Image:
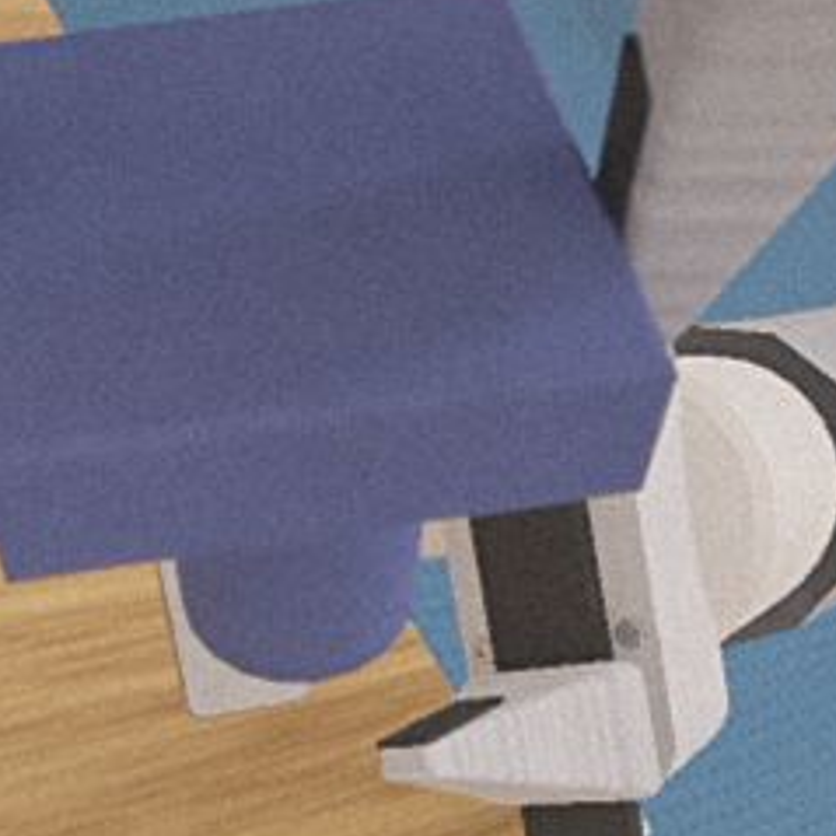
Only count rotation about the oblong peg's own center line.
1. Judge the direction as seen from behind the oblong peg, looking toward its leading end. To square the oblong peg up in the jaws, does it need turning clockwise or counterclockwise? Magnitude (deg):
Clockwise, 10.5°
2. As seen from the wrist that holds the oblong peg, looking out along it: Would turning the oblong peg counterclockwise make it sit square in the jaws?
No
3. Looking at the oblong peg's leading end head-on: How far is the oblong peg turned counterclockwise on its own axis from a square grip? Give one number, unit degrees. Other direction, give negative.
-10.5
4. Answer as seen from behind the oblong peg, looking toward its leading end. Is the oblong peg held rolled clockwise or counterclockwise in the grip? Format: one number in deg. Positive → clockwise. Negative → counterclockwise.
-10.5
